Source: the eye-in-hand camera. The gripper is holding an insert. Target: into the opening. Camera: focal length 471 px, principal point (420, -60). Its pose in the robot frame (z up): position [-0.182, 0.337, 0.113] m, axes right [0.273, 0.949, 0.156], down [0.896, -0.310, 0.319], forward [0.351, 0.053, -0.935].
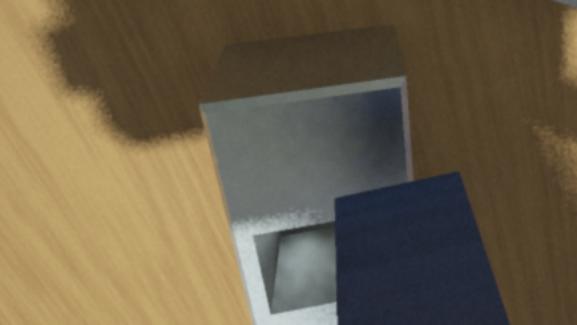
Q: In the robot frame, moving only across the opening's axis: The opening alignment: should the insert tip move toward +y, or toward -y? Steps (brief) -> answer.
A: Move to the right ≈ -19.5 mm, along [0.29, 0.96, 0.00]
Move further from the camera ≈ 24.1 mm, along [0.96, -0.29, 0.00]
y: -19.5 × 0.96 + 24.1 × -0.29 = -25.7 mm
Final answer: -y

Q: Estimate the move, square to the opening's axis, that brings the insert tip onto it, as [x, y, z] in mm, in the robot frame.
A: [17.3, -25.7, 0.0]

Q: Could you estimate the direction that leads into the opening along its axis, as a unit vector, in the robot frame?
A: [0.00, 0.00, -1.00]

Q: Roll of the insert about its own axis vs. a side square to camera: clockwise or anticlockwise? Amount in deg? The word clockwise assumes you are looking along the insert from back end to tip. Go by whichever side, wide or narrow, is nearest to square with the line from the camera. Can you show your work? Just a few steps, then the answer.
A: Across its tip, its midline runs from (348, 237) to (455, 212)
Square to the camera, that would run from (349, 238) to (455, 211)
So it's rolled about 2° clockwise
Final answer: clockwise, 2°

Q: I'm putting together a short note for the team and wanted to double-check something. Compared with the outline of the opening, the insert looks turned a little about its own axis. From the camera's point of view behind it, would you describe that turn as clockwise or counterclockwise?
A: Counterclockwise

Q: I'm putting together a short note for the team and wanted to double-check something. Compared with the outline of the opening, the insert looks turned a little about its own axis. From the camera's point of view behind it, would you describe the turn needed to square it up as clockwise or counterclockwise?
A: Clockwise

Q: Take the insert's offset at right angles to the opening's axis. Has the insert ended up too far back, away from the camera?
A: No

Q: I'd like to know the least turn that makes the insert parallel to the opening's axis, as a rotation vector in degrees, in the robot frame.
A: [1, -2, 0]

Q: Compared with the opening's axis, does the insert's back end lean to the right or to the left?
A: right

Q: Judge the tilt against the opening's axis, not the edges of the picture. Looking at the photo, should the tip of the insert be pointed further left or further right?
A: It should be pointed further right.

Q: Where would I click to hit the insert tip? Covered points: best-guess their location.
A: (403, 224)

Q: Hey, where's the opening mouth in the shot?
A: (319, 266)

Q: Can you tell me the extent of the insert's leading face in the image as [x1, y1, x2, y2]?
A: [341, 172, 458, 274]

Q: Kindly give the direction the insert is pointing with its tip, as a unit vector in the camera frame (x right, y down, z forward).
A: [-0.19, -0.34, 0.92]

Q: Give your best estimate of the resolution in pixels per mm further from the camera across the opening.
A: 2.9

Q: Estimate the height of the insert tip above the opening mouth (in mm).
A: 11.7 mm

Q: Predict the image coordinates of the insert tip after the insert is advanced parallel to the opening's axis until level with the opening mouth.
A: (397, 181)

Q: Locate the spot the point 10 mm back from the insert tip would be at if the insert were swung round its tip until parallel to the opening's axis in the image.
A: (409, 269)

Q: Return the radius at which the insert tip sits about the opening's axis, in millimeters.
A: 31.0 mm
